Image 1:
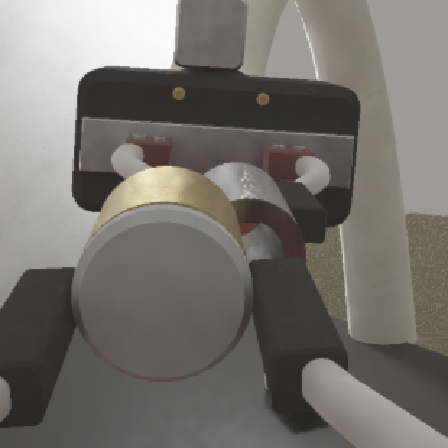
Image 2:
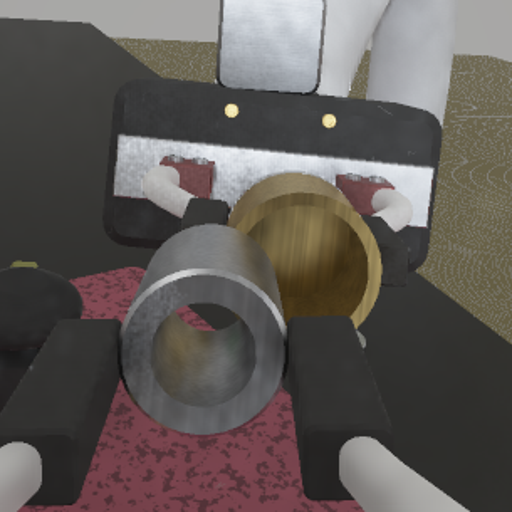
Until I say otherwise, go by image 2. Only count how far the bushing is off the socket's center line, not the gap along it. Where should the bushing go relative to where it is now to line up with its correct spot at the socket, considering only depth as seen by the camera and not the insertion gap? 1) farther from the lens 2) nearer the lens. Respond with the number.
2
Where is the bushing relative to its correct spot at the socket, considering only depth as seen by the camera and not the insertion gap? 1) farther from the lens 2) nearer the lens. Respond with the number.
1
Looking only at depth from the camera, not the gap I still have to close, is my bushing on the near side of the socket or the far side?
It's on the far side.
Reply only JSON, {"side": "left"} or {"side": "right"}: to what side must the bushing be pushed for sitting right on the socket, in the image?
{"side": "right"}
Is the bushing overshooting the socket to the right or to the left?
left
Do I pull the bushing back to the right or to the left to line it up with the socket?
right
